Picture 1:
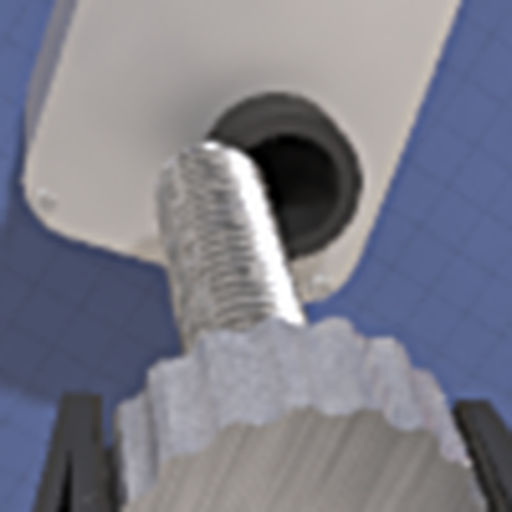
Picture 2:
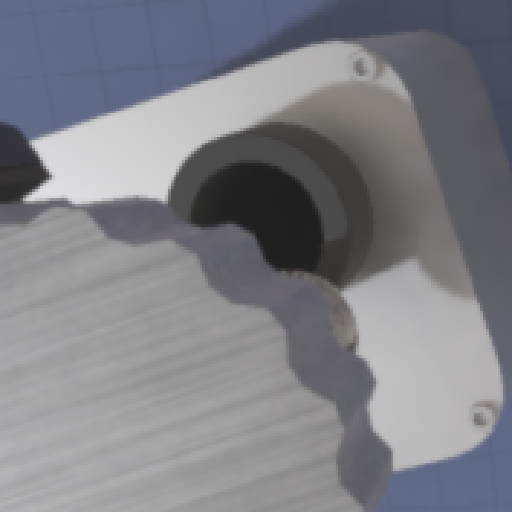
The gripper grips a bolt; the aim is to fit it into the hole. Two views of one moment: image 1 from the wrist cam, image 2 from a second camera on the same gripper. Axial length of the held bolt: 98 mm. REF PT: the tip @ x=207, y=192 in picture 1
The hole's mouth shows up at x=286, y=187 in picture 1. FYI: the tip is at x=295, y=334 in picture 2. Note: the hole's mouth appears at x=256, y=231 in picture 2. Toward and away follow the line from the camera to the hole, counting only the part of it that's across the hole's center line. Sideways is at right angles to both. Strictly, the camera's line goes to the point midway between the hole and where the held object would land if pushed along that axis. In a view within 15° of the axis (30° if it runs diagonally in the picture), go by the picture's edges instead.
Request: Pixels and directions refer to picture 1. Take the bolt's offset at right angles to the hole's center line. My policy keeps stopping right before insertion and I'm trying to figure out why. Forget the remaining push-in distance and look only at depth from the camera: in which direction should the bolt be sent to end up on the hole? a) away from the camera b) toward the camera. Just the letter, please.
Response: a
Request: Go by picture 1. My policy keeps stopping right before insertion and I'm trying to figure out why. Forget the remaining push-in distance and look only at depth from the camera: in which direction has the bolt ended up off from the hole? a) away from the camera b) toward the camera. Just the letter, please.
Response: b
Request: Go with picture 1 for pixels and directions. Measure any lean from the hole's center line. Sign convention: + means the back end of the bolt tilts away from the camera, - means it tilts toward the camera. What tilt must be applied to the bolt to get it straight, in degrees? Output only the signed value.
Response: -8.7
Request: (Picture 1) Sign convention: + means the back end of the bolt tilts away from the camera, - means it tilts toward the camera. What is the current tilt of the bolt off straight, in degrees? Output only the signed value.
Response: +8.7
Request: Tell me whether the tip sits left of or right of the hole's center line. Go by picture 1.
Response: left
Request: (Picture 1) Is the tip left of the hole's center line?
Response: yes
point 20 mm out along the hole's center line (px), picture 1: x=305, y=223
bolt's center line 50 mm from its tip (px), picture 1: x=247, y=346
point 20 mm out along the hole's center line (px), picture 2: x=208, y=256
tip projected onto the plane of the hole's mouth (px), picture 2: x=311, y=322
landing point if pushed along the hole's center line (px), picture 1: x=202, y=178
